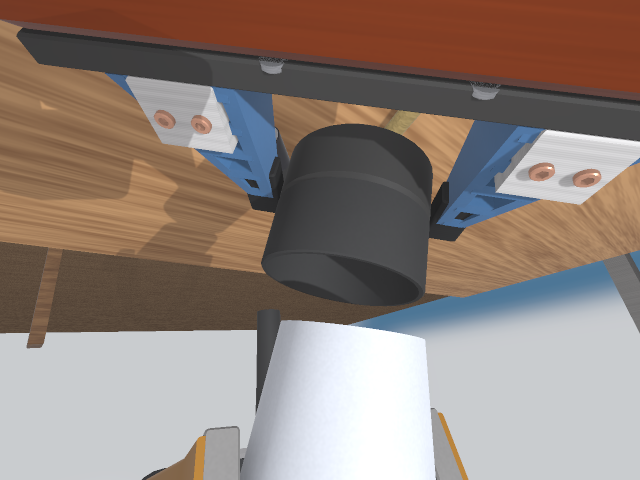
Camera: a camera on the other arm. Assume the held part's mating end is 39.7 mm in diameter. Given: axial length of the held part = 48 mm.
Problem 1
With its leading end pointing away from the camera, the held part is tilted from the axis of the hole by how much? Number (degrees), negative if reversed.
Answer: -5

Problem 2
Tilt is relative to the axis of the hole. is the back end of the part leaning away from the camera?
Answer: yes

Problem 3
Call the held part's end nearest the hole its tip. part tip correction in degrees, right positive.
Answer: 3

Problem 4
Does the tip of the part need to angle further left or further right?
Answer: Further right

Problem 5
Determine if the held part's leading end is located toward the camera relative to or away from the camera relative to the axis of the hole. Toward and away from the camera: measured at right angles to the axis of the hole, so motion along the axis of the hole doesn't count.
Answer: Away

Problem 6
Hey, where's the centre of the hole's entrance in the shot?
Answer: (340, 283)

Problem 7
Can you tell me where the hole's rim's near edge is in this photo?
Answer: (341, 257)

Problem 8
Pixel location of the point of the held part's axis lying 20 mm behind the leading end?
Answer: (343, 410)

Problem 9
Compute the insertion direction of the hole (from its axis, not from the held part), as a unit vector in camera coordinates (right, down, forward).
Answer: [0.19, -0.90, 0.39]

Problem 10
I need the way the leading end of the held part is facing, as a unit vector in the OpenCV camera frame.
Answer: [0.13, -0.94, 0.32]

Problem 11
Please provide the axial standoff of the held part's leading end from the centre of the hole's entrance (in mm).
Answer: 12.0 mm

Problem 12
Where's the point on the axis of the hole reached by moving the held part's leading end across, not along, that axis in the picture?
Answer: (332, 325)
